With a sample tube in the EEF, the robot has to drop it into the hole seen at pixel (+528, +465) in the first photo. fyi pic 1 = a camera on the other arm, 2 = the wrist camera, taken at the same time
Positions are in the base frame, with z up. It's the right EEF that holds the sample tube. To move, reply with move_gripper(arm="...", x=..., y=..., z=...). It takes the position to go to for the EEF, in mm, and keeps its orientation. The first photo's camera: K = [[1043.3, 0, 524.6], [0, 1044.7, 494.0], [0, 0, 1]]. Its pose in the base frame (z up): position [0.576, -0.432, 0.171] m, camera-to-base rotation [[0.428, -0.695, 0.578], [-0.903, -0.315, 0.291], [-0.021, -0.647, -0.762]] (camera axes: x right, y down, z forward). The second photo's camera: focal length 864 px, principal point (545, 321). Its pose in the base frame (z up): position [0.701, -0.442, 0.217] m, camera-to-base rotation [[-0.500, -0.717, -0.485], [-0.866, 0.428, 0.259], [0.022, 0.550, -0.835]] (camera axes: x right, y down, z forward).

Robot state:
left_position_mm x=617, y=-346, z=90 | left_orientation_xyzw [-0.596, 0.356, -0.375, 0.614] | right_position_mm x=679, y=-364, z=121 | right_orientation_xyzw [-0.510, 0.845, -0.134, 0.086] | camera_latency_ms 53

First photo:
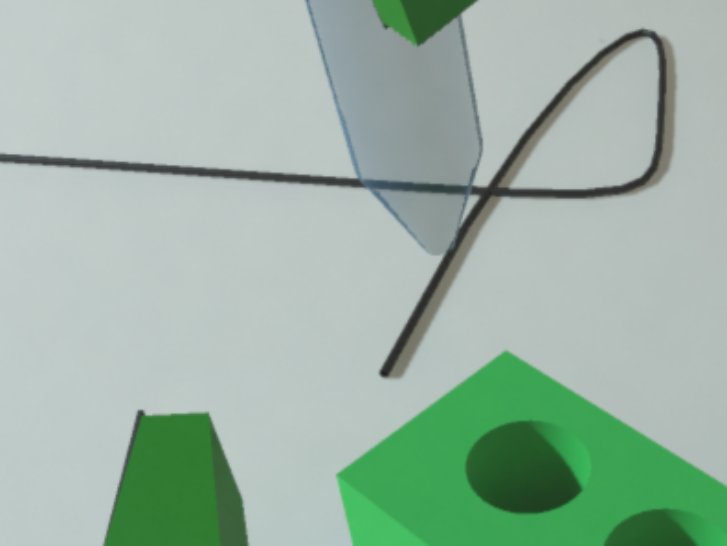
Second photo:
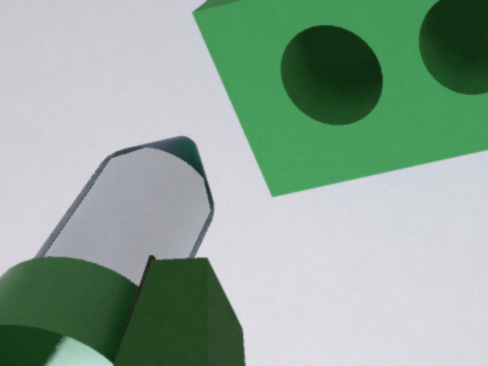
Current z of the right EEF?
121 mm
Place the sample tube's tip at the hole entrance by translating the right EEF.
move_gripper(arm="right", x=671, y=-381, z=90)
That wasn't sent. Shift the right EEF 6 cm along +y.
move_gripper(arm="right", x=679, y=-304, z=121)
